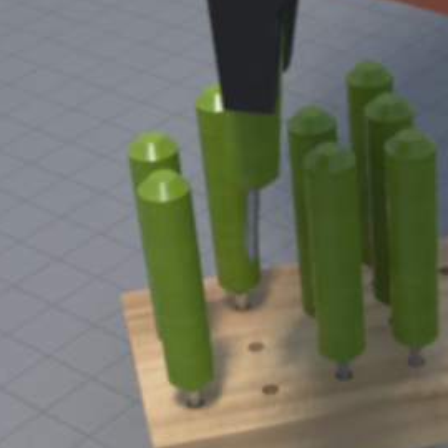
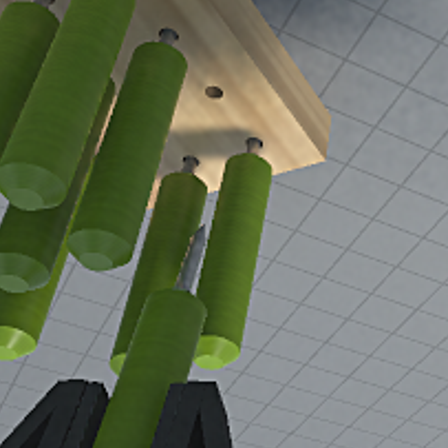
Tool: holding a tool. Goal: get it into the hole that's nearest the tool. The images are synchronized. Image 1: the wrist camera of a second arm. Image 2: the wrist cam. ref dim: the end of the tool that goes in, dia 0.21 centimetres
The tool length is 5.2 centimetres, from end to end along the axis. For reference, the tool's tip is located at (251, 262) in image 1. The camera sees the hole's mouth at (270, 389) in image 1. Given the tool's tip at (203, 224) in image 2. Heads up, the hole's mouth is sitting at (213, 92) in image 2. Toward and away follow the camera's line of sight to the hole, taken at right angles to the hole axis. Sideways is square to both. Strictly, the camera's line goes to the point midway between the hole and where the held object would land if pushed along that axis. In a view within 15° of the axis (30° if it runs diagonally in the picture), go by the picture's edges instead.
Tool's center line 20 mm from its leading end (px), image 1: (253, 143)
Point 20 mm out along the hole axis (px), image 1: (259, 288)
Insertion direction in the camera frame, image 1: [0.06, 0.78, 0.62]
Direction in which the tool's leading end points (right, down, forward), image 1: [-0.05, 0.79, 0.61]
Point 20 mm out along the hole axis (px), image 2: (189, 186)
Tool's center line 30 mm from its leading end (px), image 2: (144, 404)
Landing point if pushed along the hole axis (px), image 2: (234, 92)
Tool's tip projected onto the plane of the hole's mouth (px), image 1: (266, 402)
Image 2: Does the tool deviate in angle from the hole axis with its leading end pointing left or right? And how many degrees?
Right, 4°
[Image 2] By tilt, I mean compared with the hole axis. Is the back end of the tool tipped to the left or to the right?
left
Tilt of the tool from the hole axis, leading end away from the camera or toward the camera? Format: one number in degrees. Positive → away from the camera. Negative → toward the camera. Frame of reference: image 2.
5
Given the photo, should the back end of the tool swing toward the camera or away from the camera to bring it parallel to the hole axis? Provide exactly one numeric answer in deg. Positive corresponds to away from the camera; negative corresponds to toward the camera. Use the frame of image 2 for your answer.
5
